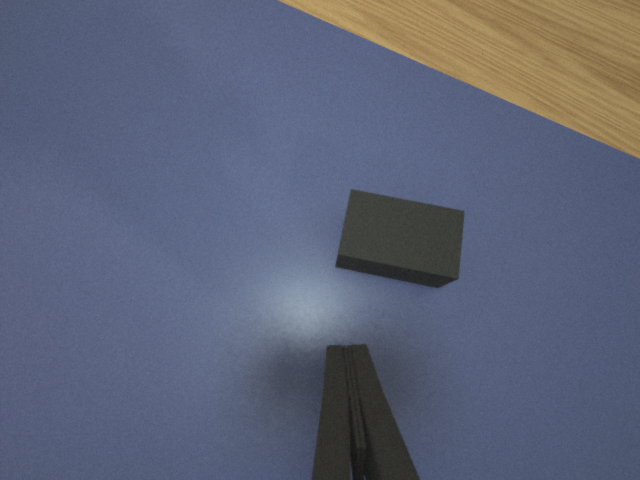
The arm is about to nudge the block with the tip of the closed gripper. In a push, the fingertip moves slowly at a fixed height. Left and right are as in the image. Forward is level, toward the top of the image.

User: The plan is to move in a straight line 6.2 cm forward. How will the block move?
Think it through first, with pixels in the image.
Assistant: The push goes from (346, 367) to (343, 208).
In the image, it goes mostly up.
The center of mass is at (396, 240).
The push's line passes left of the center of mass.
Pushing up, left of the center of mass, turns it clockwise.
Answer: It slides, and turns clockwise by about 50° (seen from above).

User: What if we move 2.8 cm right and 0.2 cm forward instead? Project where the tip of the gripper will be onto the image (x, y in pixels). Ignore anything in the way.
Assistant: (423, 360)
